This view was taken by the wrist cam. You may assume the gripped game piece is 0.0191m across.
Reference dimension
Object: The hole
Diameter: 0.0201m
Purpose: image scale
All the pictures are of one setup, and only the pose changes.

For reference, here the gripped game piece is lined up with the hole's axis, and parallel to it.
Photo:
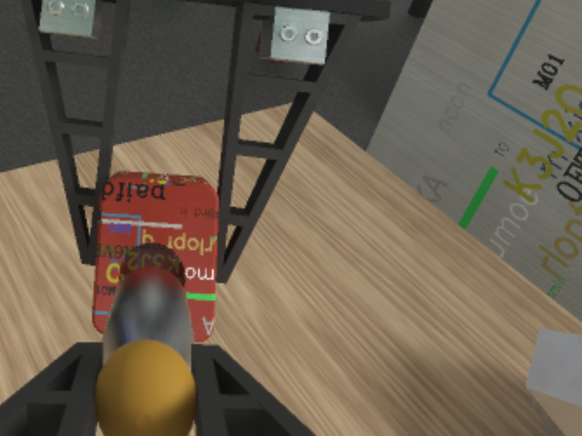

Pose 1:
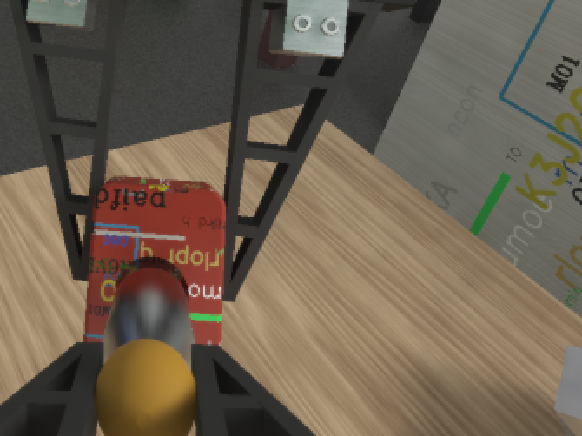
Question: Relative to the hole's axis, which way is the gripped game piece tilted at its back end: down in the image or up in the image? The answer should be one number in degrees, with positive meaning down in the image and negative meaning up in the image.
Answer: 0

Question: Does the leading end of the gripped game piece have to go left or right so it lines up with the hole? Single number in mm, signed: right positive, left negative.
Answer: 0.0

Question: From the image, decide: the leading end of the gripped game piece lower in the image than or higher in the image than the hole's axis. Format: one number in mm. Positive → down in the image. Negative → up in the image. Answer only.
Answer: 0.4
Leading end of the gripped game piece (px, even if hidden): (150, 307)
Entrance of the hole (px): (150, 296)
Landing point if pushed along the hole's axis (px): (150, 297)

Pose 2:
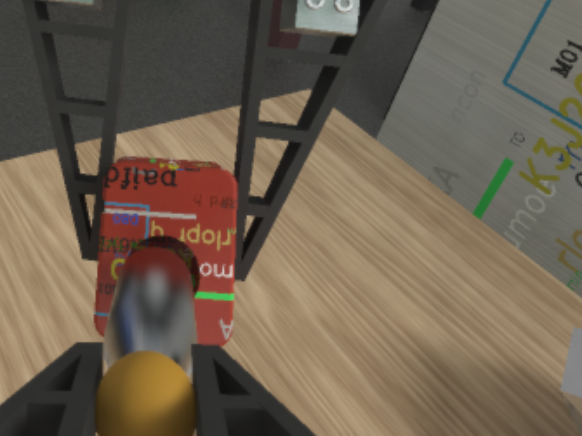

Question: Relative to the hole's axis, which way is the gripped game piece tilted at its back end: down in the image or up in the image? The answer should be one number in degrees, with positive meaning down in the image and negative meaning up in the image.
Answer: 7

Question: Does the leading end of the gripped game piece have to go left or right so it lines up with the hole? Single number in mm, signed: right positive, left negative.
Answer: 1.9

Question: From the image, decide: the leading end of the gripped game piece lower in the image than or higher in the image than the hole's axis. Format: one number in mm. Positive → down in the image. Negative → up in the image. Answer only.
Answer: 0.8
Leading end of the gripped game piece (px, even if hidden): (154, 284)
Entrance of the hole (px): (162, 275)
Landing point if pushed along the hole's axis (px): (154, 278)

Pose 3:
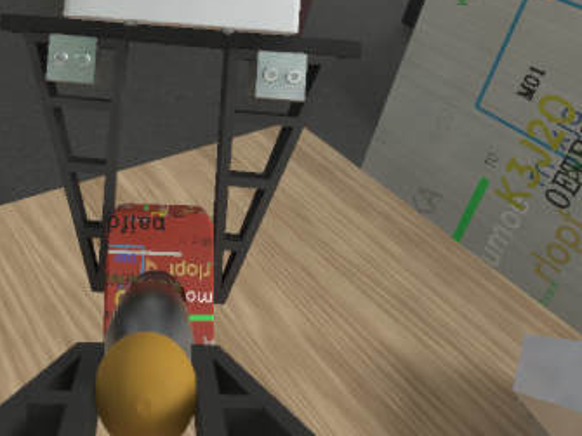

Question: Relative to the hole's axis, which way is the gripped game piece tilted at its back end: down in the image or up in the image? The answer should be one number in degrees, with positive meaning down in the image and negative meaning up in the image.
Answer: -4

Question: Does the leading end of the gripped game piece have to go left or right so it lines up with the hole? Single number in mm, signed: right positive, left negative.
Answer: 0.8

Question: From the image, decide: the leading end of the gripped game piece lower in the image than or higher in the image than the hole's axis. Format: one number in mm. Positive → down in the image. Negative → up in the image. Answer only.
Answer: -7.6
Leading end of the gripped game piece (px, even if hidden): (151, 321)
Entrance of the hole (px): (156, 302)
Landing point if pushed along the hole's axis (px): (153, 277)

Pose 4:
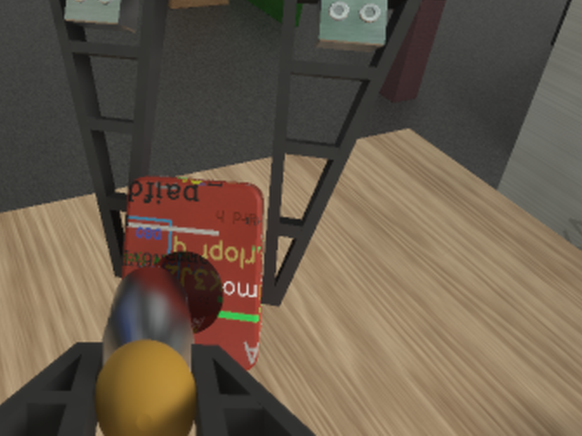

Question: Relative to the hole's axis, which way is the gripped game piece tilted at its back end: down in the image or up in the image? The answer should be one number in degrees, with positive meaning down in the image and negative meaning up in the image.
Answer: 4

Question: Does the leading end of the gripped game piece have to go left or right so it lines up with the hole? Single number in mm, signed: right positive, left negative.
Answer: 7.8

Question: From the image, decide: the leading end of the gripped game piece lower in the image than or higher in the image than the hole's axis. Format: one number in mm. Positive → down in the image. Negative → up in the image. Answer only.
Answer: 2.4
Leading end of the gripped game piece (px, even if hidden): (150, 305)
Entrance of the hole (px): (184, 291)
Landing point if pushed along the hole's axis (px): (155, 300)

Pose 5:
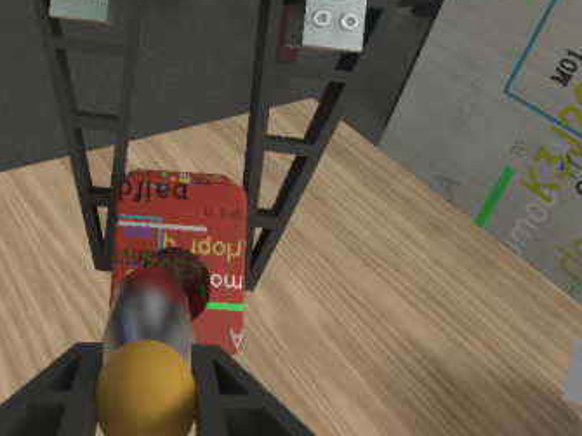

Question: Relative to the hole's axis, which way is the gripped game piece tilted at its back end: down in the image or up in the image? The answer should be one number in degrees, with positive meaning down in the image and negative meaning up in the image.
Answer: 0

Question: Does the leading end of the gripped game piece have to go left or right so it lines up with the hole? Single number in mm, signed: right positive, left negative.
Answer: 6.2

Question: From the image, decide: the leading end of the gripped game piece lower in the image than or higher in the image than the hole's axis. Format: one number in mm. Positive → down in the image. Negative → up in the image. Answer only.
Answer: 1.9
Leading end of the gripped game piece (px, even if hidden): (150, 305)
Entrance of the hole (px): (174, 285)
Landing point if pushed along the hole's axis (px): (151, 293)

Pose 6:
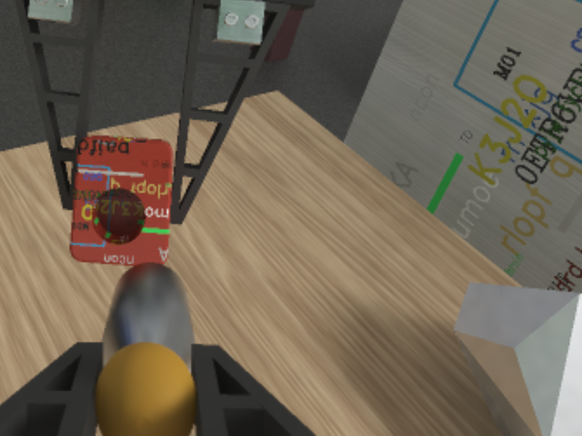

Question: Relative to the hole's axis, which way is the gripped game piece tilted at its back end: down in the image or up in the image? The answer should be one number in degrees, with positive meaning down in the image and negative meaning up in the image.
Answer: 2

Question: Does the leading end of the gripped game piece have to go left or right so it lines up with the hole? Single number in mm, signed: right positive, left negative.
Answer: -12.9

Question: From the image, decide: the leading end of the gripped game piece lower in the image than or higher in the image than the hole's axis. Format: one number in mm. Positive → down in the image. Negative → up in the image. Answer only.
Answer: 10.9
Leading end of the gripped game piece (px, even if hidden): (150, 301)
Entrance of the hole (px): (118, 216)
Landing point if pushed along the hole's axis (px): (153, 247)

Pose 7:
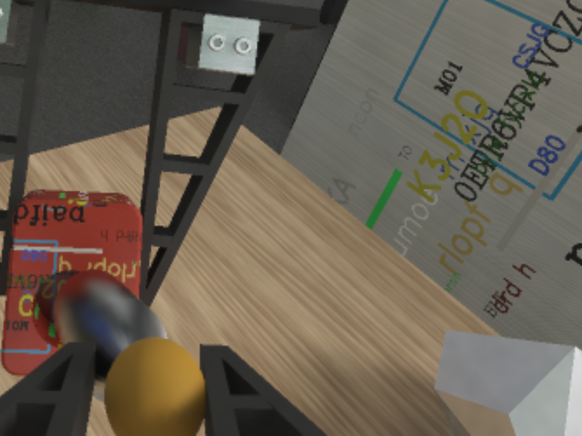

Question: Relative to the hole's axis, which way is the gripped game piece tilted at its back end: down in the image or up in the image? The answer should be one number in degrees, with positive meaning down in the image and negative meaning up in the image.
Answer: 0

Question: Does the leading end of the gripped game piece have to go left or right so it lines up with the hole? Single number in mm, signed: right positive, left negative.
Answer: -5.6

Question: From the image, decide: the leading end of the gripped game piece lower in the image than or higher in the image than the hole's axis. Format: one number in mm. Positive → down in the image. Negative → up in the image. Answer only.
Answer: -3.9
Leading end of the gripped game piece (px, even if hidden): (90, 309)
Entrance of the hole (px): (68, 309)
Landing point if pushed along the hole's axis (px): (89, 293)
